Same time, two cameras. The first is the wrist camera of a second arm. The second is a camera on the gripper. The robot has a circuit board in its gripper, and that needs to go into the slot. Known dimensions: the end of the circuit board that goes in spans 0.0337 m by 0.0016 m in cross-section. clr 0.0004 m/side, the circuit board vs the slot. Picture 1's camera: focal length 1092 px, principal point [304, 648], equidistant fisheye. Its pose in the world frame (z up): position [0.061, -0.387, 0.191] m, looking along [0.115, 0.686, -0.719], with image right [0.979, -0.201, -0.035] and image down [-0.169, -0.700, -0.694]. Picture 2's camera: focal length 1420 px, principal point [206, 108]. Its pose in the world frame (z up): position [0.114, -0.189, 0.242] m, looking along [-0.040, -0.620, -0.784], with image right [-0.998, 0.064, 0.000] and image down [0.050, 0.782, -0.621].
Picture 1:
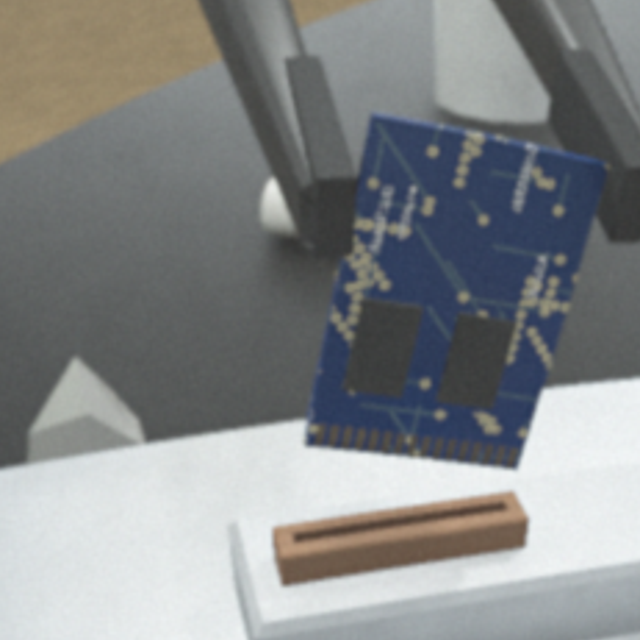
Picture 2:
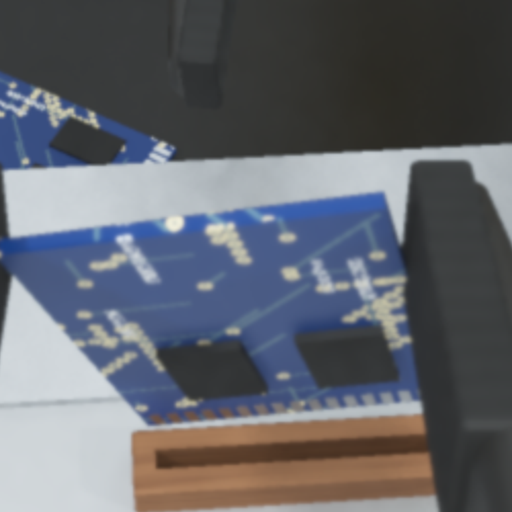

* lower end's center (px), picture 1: [413, 457]
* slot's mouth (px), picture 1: [401, 521]
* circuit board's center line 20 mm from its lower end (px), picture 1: [445, 332]
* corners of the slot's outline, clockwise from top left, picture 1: [291, 533], [503, 500], [509, 510], [294, 543]
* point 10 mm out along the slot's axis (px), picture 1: [403, 469]
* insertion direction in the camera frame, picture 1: [0.04, 0.69, 0.72]
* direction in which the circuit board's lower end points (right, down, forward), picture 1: [-0.18, 0.79, 0.58]
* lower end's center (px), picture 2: [293, 406]
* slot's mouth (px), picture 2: [300, 450]
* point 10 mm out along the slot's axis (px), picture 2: [304, 412]
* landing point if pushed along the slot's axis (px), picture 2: [288, 452]
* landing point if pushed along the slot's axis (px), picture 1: [410, 519]
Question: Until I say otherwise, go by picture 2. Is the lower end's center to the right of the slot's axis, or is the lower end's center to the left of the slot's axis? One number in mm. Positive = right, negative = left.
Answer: -1.4
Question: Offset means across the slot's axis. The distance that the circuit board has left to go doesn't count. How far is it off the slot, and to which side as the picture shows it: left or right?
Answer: 1.4 mm to the left
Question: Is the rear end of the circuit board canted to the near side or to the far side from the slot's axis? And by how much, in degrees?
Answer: 10° to the near side
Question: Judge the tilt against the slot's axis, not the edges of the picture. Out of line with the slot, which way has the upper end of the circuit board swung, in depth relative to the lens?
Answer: Toward the lens
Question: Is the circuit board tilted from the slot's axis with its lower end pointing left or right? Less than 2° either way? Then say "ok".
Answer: right
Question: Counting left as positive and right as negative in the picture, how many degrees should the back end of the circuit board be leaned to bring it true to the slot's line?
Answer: -12°
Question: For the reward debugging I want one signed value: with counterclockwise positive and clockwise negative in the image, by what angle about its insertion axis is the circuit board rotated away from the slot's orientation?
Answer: -4°
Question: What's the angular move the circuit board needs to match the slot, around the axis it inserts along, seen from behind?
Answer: 4 degrees counterclockwise
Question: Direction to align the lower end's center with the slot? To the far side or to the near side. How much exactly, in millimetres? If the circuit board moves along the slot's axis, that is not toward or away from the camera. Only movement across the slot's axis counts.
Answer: 0.4 mm to the far side
